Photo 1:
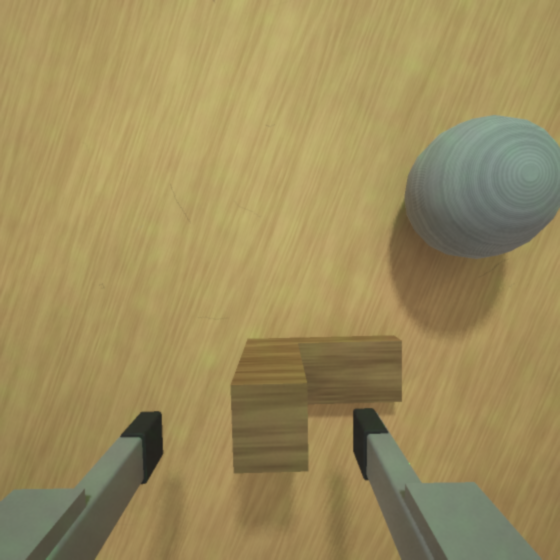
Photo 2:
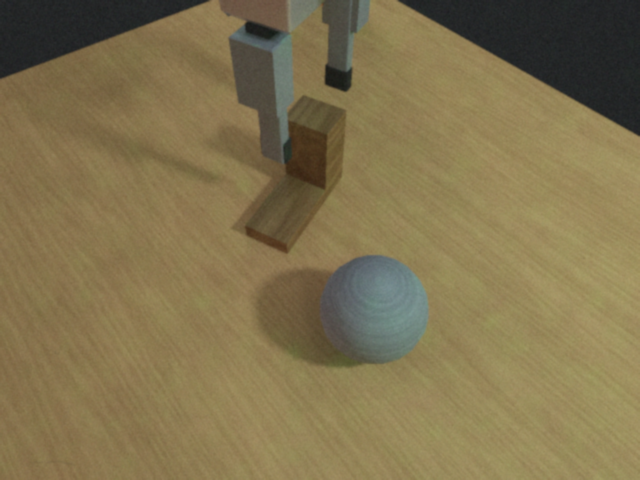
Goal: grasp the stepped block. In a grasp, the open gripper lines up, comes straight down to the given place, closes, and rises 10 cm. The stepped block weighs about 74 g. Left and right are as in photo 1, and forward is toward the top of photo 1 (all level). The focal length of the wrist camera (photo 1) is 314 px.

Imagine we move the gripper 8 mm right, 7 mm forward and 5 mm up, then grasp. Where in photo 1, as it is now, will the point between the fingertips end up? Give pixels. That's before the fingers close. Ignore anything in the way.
(274, 422)

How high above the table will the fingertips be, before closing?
67 mm

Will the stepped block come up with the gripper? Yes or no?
Yes

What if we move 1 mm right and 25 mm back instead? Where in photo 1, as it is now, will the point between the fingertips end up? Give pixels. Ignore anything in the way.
(260, 483)

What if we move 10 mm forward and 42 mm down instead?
(262, 375)

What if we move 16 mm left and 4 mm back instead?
(223, 440)

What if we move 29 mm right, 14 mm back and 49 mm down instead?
(309, 409)
